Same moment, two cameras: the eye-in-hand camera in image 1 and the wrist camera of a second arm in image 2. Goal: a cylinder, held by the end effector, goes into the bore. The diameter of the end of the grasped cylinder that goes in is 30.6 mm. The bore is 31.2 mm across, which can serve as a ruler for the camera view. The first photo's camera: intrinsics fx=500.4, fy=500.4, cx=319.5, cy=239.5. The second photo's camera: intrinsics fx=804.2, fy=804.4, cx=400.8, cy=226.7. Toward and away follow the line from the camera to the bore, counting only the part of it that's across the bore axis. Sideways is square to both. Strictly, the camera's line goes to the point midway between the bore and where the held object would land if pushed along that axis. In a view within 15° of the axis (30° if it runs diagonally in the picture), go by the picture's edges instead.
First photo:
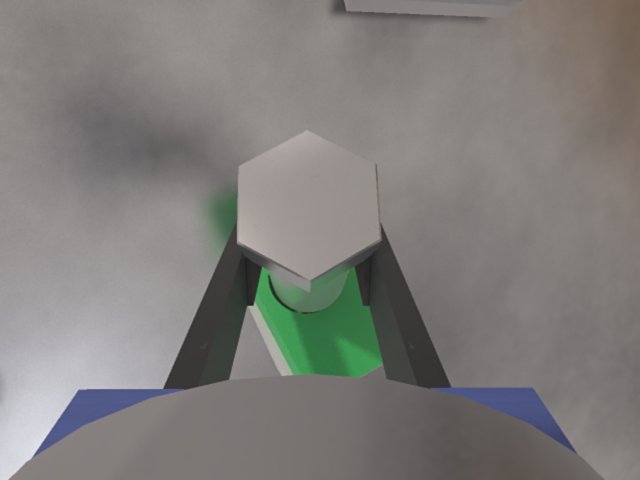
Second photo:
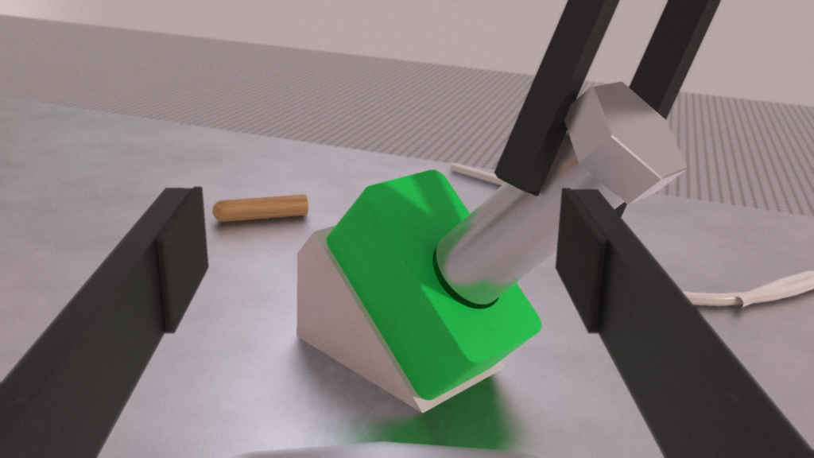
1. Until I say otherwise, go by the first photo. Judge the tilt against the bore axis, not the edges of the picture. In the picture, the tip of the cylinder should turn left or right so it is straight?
left
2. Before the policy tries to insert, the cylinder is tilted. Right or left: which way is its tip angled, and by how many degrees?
Right, 5 degrees
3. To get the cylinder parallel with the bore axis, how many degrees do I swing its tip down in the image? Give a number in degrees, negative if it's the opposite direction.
1
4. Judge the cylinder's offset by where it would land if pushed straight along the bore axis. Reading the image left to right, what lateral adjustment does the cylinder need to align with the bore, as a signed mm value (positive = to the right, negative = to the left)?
-1.2 mm
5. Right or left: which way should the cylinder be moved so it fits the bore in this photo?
left
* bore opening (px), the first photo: x=305, y=277
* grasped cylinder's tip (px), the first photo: x=308, y=275
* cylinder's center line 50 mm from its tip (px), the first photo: x=308, y=242
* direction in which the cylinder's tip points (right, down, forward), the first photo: [-0.02, 0.28, 0.96]
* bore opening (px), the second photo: x=467, y=272
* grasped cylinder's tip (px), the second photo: x=468, y=268
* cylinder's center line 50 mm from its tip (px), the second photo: x=558, y=194
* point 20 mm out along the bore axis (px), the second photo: x=497, y=245
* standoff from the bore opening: 2.6 mm
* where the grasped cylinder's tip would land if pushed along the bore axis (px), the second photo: x=465, y=272
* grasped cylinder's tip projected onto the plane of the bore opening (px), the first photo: x=307, y=277
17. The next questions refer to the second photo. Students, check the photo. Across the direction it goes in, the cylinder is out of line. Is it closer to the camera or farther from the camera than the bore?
Closer
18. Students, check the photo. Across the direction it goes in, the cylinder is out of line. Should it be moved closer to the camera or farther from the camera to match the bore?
Farther
